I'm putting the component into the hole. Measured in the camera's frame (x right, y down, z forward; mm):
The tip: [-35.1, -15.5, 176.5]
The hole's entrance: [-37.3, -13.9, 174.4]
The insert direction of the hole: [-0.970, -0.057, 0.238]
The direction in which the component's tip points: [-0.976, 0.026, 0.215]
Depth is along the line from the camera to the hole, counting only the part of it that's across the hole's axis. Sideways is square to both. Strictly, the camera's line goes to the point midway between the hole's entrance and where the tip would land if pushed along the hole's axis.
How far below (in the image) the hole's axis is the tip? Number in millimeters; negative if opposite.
-2
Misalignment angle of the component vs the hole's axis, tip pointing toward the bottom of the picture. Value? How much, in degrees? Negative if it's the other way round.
5
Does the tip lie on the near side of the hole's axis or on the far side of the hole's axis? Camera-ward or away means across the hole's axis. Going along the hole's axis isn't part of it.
far side
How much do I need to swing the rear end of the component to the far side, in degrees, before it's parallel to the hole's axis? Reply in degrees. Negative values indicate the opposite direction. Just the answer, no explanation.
-2
